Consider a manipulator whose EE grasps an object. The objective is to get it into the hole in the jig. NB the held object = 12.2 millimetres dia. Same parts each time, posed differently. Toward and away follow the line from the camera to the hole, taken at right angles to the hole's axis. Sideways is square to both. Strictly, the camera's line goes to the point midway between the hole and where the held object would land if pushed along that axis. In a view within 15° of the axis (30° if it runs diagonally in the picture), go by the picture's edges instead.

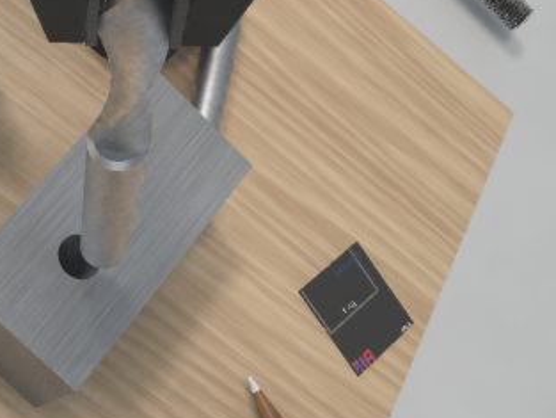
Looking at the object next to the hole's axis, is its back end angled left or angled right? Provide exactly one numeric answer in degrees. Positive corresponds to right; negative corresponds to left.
-21
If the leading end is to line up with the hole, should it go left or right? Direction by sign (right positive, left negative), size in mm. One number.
-1.2
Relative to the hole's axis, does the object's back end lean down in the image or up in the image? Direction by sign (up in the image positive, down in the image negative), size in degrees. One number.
5
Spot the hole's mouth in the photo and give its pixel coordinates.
(79, 256)

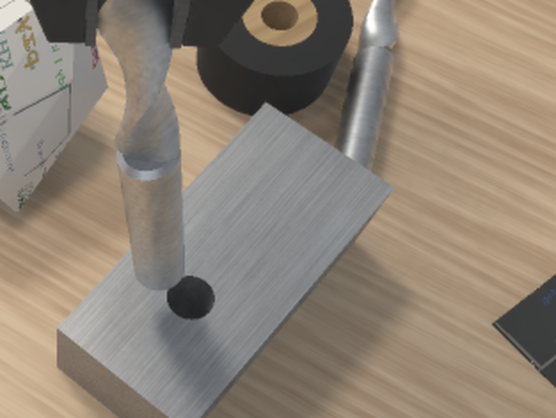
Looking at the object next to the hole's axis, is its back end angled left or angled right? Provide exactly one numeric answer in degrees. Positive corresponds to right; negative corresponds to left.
-10
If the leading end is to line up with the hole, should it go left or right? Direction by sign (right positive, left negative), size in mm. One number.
9.4
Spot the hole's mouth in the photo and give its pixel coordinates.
(190, 297)

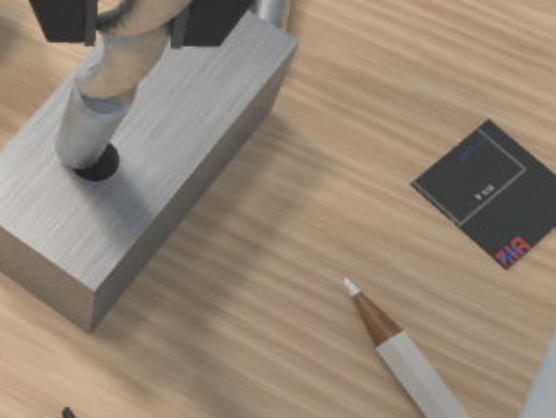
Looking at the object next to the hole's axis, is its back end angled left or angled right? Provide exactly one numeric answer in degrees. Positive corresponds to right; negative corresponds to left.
6
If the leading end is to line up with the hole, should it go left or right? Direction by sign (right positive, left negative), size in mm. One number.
4.4
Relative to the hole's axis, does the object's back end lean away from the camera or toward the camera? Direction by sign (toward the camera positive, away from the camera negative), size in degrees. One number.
20
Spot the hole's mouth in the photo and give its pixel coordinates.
(95, 159)

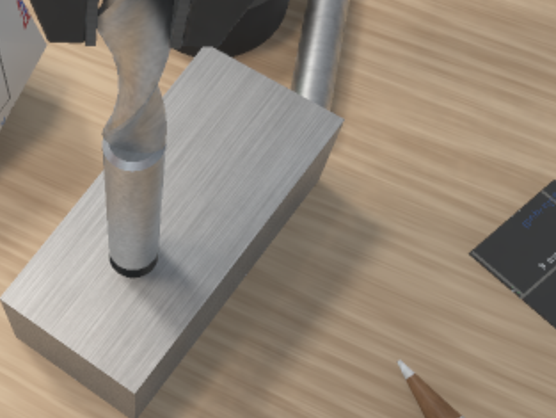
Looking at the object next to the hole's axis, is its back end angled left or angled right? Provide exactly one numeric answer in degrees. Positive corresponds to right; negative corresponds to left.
0
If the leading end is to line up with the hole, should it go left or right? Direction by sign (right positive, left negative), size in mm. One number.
0.0
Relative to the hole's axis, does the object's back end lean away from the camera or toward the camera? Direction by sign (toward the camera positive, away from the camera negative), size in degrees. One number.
0
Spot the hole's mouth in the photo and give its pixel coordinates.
(133, 255)

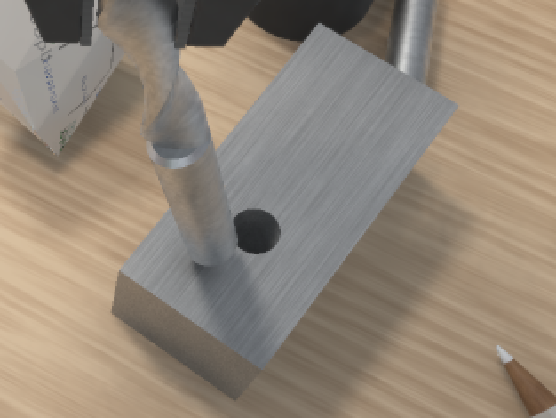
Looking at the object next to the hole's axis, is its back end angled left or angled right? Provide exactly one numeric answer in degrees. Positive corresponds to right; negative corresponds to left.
-16
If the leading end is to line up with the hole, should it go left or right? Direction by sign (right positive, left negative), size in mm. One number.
7.9
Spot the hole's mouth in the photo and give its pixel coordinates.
(255, 231)

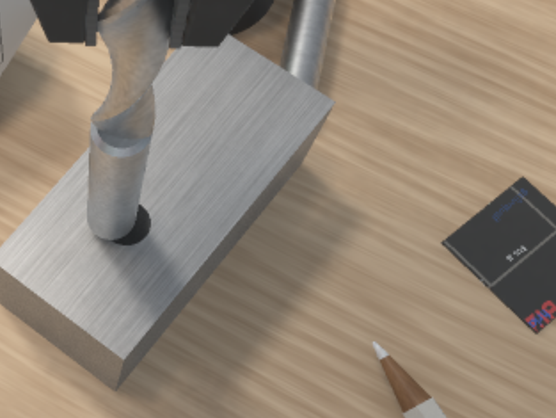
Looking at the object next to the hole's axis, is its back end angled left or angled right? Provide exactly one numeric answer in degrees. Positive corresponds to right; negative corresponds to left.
0
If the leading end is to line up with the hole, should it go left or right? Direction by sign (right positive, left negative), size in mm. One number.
4.0
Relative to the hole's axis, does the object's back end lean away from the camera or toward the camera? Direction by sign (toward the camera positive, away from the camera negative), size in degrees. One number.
6
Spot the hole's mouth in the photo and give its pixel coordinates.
(126, 222)

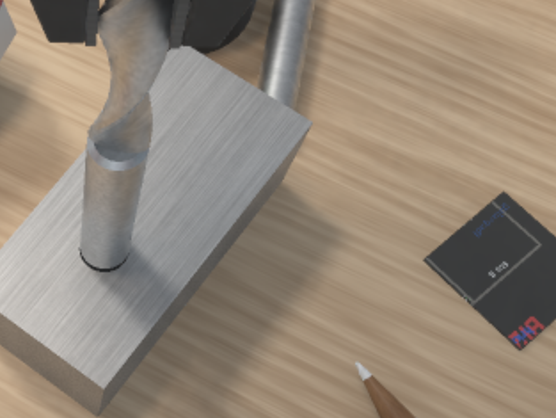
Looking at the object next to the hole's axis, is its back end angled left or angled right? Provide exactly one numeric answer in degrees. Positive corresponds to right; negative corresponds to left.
0
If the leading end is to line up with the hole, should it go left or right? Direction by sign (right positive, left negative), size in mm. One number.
0.0
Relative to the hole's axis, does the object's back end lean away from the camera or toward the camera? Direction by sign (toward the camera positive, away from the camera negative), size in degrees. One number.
0
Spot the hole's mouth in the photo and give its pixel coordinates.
(104, 249)

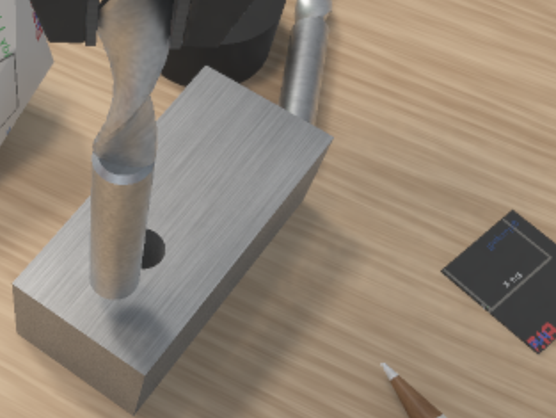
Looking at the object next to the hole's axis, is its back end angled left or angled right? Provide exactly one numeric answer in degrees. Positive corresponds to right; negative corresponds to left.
-2
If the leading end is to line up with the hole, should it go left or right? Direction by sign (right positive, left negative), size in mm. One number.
5.6
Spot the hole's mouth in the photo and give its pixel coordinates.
(141, 248)
